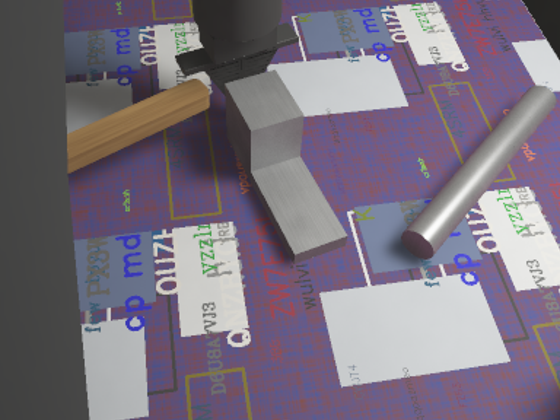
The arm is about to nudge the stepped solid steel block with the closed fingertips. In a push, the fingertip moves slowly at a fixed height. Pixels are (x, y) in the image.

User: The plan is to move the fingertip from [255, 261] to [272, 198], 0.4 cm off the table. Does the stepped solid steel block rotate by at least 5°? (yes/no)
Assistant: yes
